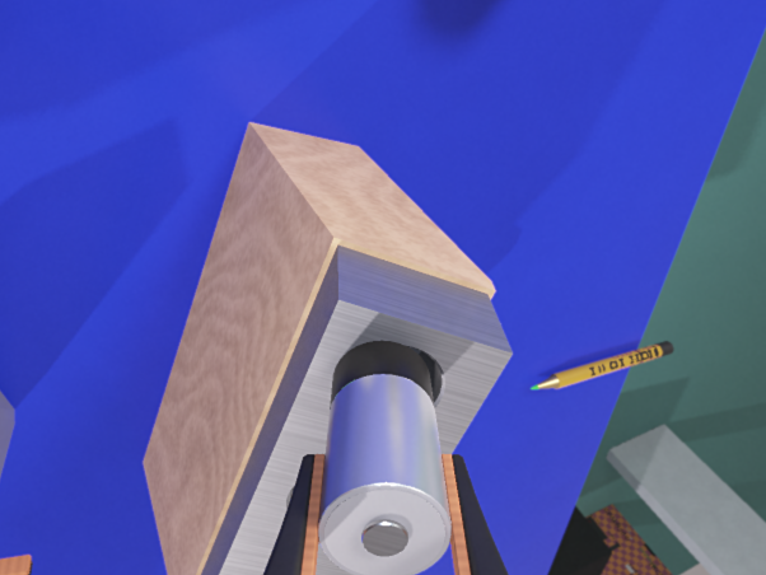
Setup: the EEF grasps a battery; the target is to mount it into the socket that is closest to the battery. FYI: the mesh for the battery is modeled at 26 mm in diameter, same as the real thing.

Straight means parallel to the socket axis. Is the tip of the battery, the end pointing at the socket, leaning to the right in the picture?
Yes
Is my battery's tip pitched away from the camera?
Yes.
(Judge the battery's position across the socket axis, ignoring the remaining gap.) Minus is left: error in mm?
-3.1 mm
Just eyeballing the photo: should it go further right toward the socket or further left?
It should go further right.
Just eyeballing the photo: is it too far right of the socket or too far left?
It's too far left.
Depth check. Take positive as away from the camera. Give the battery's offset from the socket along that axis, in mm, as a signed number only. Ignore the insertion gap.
-3.5
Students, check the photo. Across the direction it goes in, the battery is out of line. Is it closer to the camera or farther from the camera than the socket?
Closer
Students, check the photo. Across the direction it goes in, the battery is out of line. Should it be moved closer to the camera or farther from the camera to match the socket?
Farther
